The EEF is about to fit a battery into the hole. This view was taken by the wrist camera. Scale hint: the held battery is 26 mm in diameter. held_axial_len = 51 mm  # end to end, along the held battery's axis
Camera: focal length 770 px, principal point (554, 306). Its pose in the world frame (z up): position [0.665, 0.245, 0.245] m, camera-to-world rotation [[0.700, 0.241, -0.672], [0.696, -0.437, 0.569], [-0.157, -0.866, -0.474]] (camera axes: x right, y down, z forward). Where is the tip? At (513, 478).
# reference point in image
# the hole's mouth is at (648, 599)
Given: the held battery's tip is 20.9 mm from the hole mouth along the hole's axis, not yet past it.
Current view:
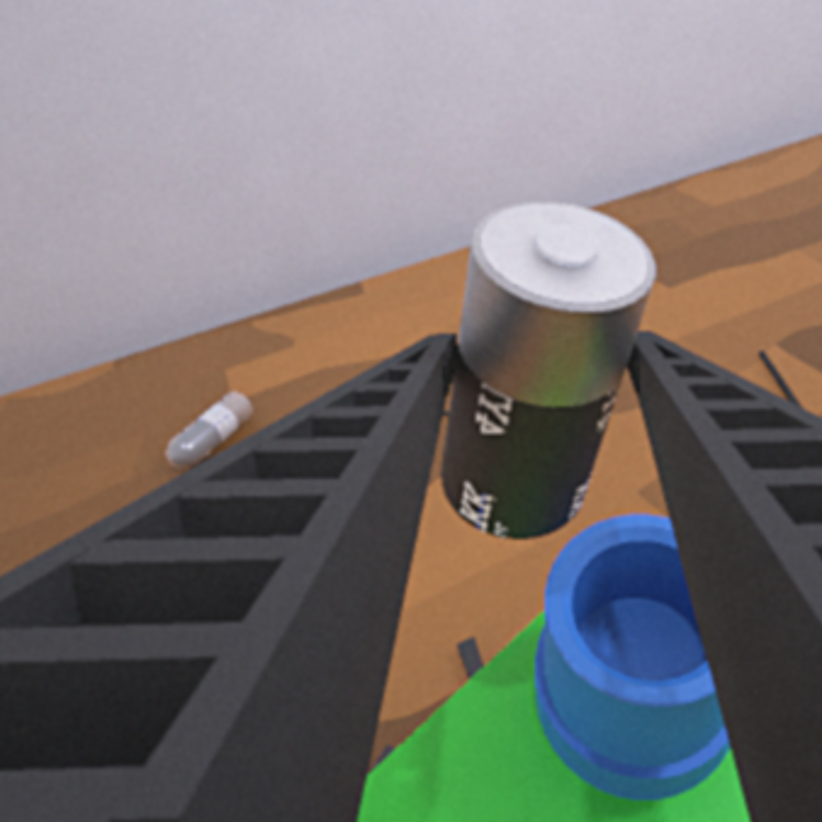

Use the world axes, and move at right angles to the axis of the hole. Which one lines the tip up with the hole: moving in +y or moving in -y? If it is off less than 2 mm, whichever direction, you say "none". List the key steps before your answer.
Move right ≈ 25.3 mm, along [0.74, 0.65, -0.17]
Move away from the camera ≈ -9.3 mm, along [-0.63, 0.76, 0.14]
y: 25.3 × 0.65 + -9.3 × 0.76 = 9.4 mm
=> +y
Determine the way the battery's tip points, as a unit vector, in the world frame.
[-0.35, -0.11, -0.93]
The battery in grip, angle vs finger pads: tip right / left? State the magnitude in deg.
Left, 10°
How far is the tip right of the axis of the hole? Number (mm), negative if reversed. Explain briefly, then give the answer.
Tip at (513, 478), hole at (648, 599)
Gap along the axis ≈ 20.9 mm
Pushed straight in, it lands at (516, 548)
Its miss has a component of 133.5 px left
Scale that way ≈ 5.28 px/mm
Offset = 133.5 / 5.28 = 25.3 mm
=> -25.3
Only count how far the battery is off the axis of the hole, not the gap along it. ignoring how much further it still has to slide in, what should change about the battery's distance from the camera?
make it closer
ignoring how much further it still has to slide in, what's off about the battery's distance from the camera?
it's too far
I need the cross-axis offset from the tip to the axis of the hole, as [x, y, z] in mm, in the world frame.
[24.6, 9.4, -5.6]
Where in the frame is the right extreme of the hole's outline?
(725, 603)
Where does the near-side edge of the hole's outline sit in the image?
(651, 674)
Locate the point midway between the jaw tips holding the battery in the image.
(540, 346)
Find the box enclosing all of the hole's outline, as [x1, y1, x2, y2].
[572, 534, 726, 674]
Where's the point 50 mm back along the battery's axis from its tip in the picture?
(565, 249)
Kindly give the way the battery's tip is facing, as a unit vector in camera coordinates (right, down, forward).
[-0.18, 0.77, 0.61]
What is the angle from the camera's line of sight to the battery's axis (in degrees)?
39°
